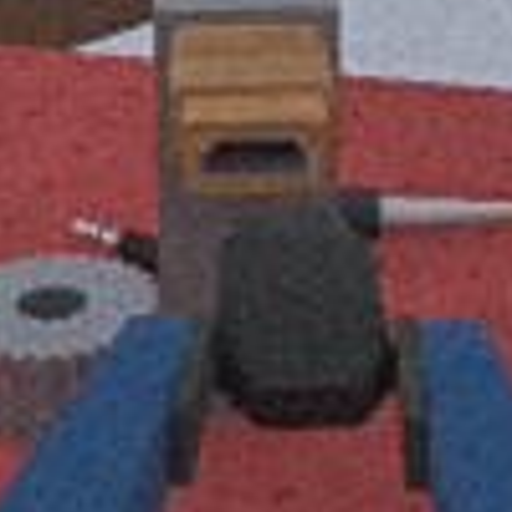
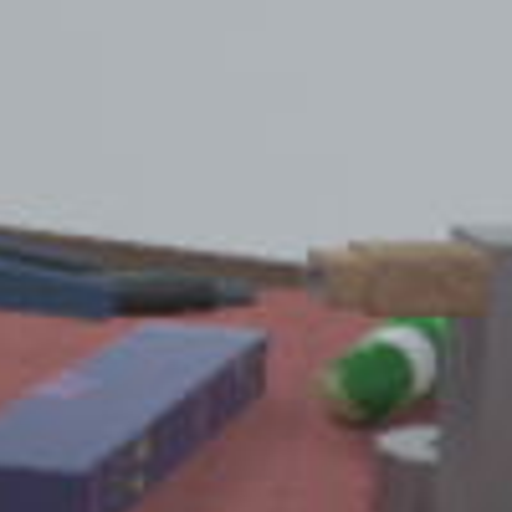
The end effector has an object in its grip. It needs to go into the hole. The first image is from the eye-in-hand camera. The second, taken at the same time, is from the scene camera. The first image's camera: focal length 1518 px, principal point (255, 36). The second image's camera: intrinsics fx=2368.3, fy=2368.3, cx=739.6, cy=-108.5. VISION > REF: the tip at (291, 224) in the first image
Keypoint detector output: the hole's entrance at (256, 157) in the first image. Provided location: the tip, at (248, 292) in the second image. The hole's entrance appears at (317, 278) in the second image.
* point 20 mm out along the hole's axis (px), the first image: (262, 219)
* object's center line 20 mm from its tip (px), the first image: (298, 301)
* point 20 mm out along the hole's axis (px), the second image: (229, 278)
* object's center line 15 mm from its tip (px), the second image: (180, 293)
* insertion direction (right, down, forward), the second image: [0.90, 0.06, 0.43]
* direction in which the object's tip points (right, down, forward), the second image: [0.91, 0.05, 0.41]
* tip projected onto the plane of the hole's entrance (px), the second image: (320, 291)
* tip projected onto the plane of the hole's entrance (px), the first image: (284, 172)
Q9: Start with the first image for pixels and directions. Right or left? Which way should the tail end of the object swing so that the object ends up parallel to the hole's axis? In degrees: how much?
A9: right, 1°
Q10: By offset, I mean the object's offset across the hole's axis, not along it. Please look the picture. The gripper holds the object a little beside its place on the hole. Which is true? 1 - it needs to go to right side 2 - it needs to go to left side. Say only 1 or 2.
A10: 2
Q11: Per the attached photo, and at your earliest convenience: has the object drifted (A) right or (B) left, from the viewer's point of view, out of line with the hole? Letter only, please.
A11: A
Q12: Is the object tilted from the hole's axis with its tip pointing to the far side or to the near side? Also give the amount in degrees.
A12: near side, 1°
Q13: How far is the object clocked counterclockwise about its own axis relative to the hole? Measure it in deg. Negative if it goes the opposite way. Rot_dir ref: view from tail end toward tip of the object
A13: 0
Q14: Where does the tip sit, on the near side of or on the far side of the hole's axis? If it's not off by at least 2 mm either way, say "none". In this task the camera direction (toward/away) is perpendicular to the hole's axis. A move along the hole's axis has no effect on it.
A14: far side
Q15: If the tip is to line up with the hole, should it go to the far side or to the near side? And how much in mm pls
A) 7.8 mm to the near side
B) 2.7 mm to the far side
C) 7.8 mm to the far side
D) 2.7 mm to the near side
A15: D
